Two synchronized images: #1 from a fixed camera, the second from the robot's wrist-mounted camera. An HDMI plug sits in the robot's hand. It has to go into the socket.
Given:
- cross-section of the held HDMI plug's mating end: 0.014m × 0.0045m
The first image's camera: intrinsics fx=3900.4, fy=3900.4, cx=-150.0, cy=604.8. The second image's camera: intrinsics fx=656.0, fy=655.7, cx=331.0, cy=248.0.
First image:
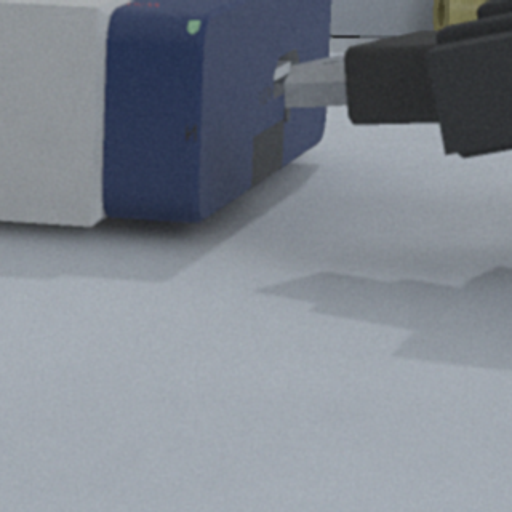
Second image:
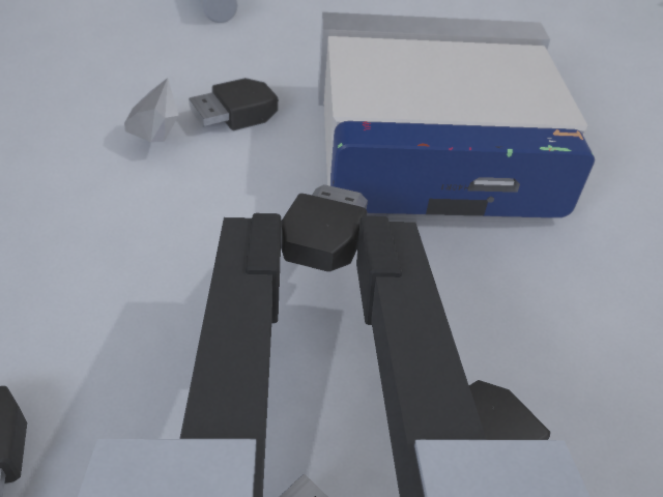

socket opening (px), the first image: (287, 72)
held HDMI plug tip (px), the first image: (314, 80)
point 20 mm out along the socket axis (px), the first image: (445, 80)
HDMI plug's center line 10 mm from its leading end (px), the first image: (391, 77)
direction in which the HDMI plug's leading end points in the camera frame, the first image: [-0.79, -0.05, 0.62]
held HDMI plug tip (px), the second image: (341, 195)
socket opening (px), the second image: (494, 184)
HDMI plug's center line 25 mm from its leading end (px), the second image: (311, 250)
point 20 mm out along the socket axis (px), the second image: (510, 233)
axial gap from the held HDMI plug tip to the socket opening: 12.9 mm
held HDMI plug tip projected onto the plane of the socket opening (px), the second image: (339, 165)
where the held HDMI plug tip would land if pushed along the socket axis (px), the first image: (204, 74)

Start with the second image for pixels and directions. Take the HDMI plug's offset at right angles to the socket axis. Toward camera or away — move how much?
18.7 mm away from the camera.

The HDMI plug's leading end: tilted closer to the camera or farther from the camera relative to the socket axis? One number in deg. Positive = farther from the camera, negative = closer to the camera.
13

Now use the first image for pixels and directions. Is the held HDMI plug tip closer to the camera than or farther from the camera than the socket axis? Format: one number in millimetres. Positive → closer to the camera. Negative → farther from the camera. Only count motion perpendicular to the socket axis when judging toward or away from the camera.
44.8
